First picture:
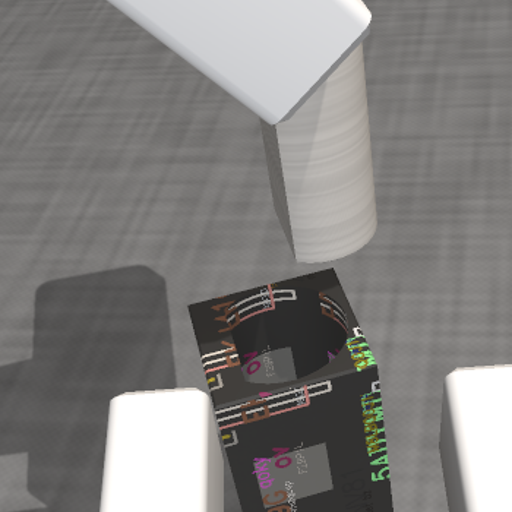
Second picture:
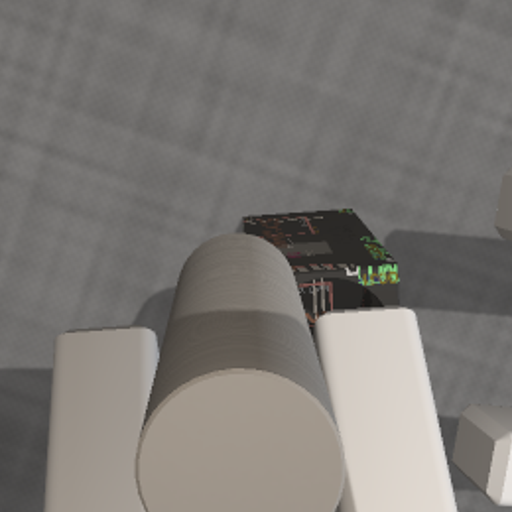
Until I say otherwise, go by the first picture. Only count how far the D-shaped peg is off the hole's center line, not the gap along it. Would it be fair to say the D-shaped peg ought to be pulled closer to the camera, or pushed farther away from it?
pulled
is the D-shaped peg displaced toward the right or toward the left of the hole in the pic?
toward the right
